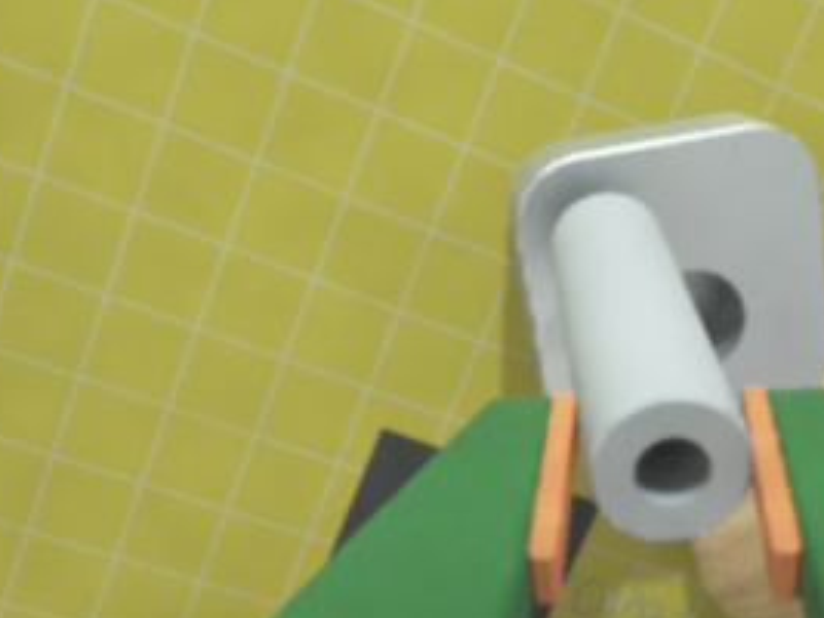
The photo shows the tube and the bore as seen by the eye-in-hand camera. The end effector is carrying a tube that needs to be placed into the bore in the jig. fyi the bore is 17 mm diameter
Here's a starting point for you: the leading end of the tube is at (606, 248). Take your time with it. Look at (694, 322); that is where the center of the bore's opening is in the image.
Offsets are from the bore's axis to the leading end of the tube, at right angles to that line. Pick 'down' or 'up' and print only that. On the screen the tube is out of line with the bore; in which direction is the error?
up
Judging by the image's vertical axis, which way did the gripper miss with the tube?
Up
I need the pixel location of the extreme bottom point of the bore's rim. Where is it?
(692, 372)
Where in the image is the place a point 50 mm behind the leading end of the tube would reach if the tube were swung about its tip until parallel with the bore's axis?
(683, 345)
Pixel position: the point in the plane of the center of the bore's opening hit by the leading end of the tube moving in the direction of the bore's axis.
(597, 236)
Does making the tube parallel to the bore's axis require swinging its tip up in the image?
no
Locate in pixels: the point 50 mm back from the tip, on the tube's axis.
(652, 402)
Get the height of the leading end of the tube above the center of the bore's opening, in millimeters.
8.7 mm
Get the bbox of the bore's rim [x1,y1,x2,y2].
[642, 270, 745, 372]
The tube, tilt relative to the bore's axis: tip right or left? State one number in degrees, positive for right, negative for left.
4
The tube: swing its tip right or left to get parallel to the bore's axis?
left
